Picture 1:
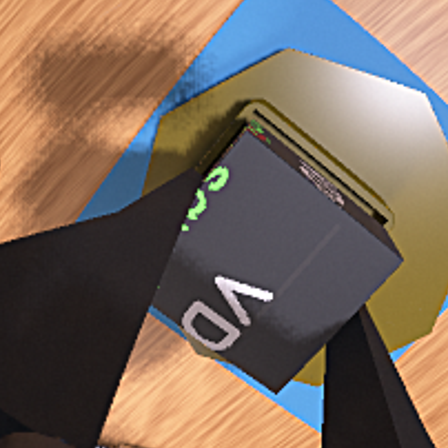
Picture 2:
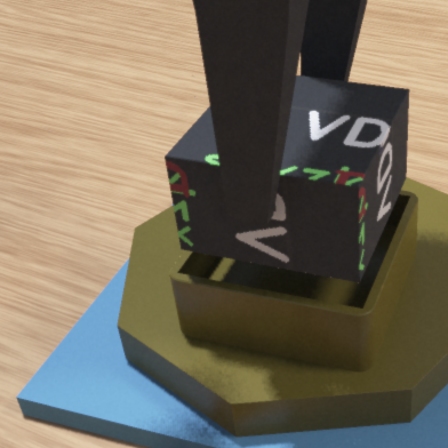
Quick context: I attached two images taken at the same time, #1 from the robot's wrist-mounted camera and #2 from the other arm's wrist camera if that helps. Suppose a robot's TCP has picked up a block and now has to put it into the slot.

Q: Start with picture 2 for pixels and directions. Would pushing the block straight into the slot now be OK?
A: Yes. It's lined up and straight, so push it straight in.

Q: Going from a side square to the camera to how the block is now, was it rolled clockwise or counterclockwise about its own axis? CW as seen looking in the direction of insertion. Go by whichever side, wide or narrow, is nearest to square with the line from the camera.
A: Clockwise
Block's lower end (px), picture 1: [265, 238]
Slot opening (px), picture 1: [267, 231]
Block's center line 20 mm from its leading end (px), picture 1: [263, 258]
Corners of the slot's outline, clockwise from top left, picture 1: [255, 108], [388, 220], [279, 340], [148, 242]
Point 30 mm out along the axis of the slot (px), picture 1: [265, 260]
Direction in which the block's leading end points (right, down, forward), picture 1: [-0.02, -0.32, 0.95]
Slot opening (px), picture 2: [300, 232]
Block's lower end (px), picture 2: [299, 212]
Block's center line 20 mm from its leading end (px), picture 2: [296, 157]
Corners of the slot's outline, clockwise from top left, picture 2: [250, 171], [410, 196], [362, 308], [177, 272]
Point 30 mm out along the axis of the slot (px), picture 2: [295, 151]
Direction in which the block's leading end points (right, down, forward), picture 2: [0.03, 0.79, 0.61]
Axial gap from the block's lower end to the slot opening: 8 mm
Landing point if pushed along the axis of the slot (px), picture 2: [301, 233]
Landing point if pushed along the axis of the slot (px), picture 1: [266, 231]

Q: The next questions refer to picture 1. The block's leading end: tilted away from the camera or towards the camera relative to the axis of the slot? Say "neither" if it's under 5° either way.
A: neither

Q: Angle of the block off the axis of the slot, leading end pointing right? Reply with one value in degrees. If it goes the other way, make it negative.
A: 0

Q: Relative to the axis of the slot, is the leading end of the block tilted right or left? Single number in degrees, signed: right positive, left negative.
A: 0
